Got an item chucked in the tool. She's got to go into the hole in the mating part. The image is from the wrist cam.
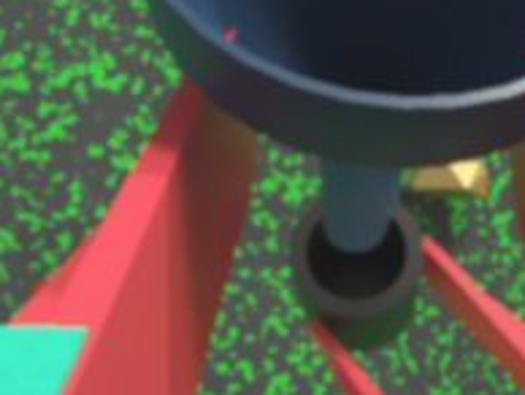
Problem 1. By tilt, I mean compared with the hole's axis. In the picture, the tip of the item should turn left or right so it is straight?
right
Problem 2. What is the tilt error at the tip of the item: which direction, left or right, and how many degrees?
Left, 4°
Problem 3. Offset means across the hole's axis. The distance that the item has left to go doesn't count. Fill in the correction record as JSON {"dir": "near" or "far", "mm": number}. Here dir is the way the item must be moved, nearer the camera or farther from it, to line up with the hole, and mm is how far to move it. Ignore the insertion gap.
{"dir": "far", "mm": 4.8}
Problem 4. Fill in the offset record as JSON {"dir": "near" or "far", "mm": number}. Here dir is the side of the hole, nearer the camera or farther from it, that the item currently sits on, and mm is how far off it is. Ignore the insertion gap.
{"dir": "near", "mm": 4.8}
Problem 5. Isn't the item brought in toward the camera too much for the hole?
Yes
